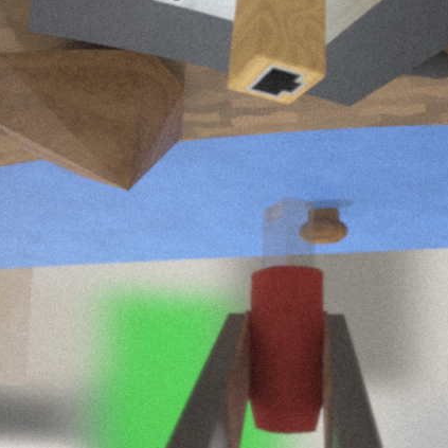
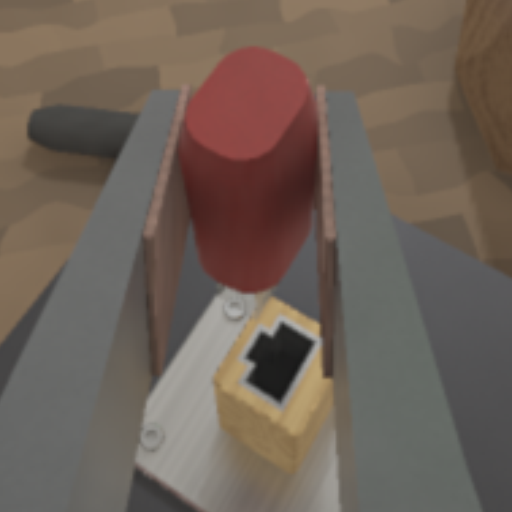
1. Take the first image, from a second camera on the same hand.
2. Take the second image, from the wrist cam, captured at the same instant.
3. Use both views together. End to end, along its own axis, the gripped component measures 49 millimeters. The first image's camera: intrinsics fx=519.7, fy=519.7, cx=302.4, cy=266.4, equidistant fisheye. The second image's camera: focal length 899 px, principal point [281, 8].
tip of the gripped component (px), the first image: [287, 205]
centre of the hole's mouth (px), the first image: [275, 82]
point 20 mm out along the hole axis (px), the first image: [271, 160]
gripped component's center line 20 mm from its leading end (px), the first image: [286, 294]
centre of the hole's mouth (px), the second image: [281, 361]
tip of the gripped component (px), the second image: [258, 276]
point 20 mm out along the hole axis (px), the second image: [282, 318]
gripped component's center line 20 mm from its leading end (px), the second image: [254, 218]
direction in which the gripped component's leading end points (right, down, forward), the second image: [0.00, 0.62, 0.78]
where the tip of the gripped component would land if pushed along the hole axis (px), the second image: [259, 346]
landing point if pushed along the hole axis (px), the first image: [291, 87]

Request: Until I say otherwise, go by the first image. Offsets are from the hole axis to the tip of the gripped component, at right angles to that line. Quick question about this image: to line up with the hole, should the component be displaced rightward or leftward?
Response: It should be displaced leftward.

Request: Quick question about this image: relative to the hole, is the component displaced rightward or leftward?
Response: It's displaced rightward.

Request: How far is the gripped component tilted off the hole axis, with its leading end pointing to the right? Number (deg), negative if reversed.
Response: -1

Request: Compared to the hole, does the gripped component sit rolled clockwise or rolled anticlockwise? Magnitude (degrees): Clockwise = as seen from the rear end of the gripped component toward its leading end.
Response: 0 degrees

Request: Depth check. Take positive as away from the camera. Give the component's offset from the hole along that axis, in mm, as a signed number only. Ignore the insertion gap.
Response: +2

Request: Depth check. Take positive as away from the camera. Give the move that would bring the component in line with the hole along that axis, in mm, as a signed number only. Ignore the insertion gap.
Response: -2

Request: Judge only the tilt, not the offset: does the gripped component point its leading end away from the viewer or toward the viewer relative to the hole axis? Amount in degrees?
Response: 1 degree away
